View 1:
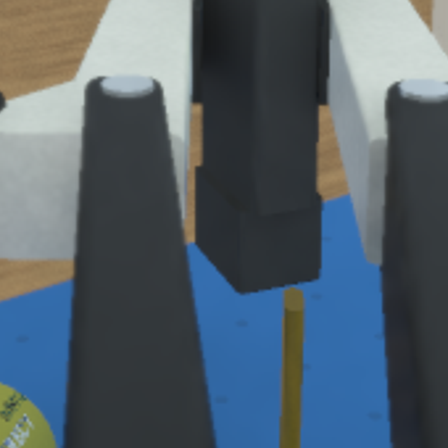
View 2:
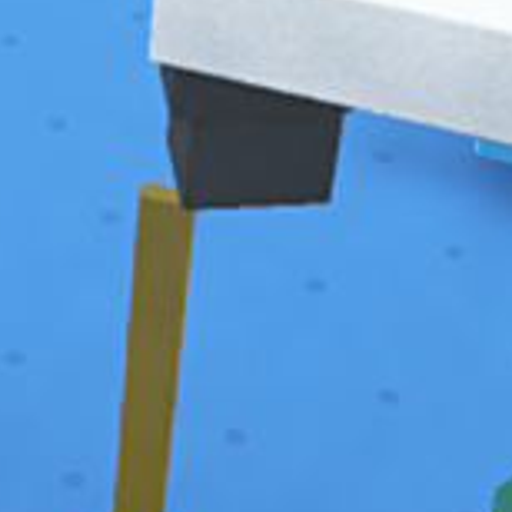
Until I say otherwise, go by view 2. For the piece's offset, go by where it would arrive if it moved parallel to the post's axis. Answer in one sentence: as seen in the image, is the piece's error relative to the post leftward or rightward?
Its error is rightward.

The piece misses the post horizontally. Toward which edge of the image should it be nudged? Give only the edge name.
left

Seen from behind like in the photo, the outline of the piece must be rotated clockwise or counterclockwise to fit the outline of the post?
clockwise

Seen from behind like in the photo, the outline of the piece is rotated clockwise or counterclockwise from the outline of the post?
counterclockwise

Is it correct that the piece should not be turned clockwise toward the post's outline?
No

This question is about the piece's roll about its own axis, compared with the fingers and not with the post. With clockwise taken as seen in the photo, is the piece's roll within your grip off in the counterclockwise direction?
Yes

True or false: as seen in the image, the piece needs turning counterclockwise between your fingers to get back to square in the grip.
False

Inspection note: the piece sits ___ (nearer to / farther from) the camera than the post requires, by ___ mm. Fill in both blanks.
Nearer to, 6.8 mm

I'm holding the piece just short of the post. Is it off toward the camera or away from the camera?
It's off toward the camera.

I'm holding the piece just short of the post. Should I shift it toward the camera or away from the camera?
I should shift it away from the camera.
